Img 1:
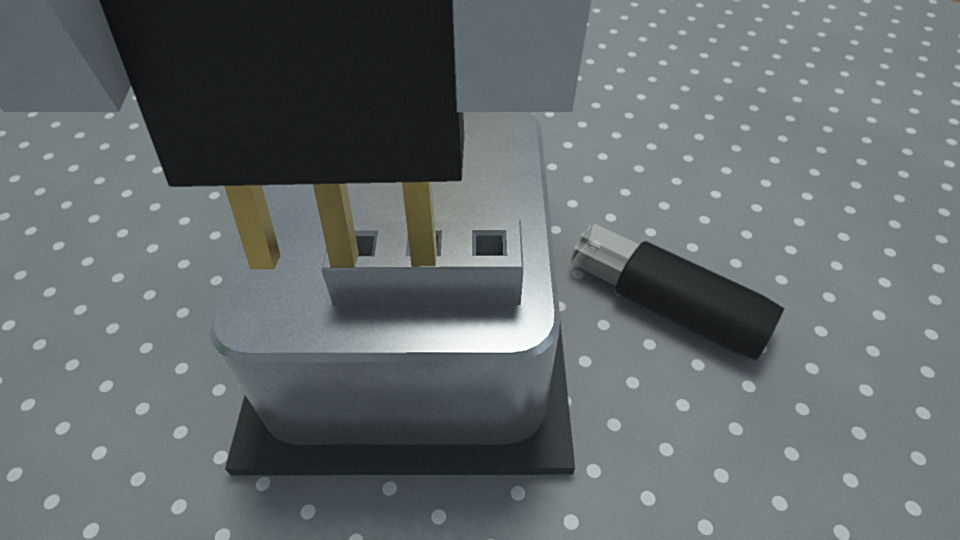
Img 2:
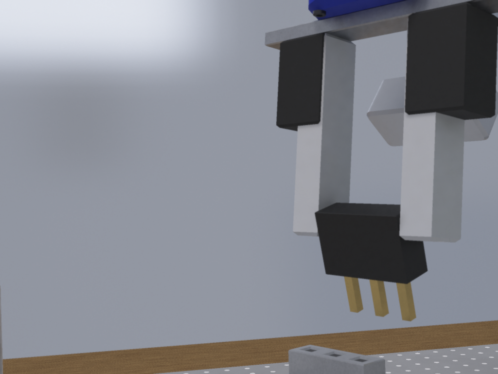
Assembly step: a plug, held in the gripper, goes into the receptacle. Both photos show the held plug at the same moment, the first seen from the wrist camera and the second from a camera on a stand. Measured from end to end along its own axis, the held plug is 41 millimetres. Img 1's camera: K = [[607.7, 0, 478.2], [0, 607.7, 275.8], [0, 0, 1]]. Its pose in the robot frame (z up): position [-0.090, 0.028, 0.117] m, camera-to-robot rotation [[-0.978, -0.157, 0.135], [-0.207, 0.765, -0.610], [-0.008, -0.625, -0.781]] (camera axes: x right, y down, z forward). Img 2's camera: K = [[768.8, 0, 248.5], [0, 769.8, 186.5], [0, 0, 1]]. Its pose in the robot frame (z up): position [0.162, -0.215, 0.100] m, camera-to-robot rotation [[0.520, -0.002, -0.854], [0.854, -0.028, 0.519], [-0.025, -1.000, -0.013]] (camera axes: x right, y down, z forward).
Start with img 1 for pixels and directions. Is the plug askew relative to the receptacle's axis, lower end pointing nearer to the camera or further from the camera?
Nearer

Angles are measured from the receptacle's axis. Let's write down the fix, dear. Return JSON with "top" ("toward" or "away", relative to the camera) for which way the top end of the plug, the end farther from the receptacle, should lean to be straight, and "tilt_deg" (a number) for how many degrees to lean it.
{"top": "toward", "tilt_deg": 14}

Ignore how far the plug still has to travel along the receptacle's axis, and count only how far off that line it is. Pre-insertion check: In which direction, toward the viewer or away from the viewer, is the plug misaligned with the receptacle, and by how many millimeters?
Toward the viewer, 12.9 mm

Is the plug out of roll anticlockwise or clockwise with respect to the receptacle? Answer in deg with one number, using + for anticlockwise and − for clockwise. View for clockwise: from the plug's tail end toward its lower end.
0

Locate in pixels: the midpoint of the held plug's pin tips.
(344,260)

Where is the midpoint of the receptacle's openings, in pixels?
(424,243)

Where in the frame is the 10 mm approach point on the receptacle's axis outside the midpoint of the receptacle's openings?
(419,204)

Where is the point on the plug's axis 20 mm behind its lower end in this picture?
(320,136)

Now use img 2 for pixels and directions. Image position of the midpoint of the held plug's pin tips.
(382,314)

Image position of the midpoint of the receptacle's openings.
(335,354)

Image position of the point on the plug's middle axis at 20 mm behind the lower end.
(373,263)

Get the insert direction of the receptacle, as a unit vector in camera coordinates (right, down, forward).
[0.02, 1.00, 0.01]

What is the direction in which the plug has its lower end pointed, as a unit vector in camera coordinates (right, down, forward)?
[0.19, 0.96, 0.19]

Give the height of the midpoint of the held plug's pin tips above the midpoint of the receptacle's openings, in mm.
13.5

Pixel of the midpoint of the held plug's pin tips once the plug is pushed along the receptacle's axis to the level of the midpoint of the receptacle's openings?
(383,350)

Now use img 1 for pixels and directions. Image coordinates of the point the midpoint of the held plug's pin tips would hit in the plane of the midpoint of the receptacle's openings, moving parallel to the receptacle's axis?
(359,312)

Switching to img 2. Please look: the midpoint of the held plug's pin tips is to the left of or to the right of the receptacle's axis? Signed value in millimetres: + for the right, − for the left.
17.6

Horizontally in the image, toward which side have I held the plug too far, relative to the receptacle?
The right.
